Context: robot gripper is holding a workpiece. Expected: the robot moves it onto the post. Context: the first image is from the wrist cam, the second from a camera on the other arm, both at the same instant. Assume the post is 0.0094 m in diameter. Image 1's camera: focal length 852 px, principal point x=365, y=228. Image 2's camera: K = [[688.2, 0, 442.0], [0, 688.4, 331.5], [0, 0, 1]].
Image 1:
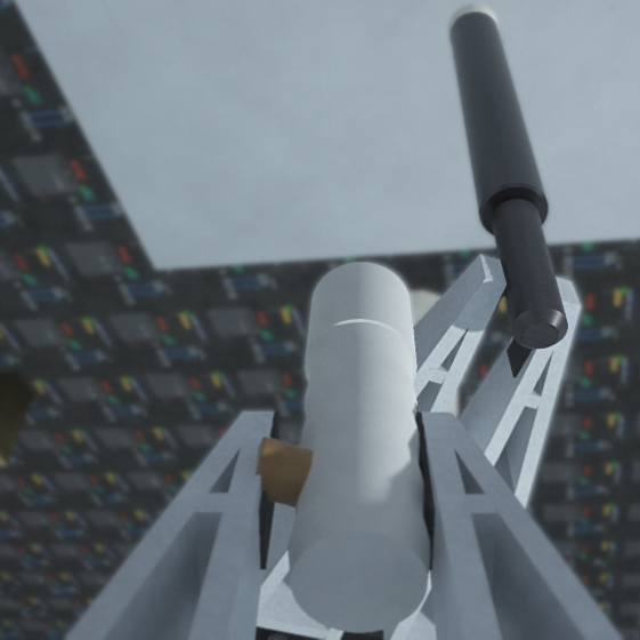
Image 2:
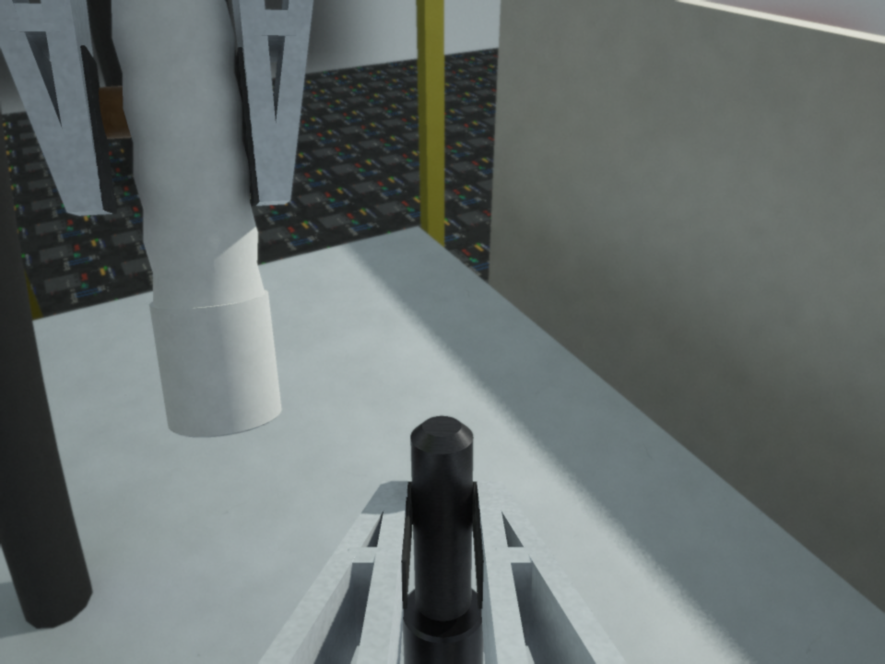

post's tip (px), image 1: x=541, y=335
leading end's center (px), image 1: x=360, y=305
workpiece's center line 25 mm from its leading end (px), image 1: x=360, y=400
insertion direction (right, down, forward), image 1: [0.02, -0.58, 0.81]
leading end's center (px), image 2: x=226, y=417
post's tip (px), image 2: x=441, y=425
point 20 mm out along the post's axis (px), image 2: x=440, y=298
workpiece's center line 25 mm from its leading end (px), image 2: x=202, y=242
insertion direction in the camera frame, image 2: [0.01, 0.91, 0.40]
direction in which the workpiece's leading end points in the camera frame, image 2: [0.06, 0.97, 0.22]
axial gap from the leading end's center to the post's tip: 2.7 mm
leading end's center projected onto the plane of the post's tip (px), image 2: x=228, y=433
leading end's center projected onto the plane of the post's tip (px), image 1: x=361, y=294
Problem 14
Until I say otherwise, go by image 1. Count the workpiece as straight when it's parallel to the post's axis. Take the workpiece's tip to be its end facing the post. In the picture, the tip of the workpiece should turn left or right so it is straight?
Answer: right
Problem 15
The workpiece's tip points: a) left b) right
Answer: a
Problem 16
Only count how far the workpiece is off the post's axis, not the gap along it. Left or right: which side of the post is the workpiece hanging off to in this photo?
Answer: left
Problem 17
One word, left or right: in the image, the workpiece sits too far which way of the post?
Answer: left
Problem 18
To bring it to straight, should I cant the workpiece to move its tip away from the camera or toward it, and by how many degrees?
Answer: Tip toward the camera, 11°
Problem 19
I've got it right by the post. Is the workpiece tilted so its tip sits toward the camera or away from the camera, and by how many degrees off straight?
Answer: Tip away from the camera, 11°
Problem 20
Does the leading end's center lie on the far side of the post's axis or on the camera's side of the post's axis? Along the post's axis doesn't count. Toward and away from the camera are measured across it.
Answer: camera's side
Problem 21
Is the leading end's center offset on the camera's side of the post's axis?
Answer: yes
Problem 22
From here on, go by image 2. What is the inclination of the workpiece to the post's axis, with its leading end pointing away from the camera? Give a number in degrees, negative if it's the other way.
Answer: -11
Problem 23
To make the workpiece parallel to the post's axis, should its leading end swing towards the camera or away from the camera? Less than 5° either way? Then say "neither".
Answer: away
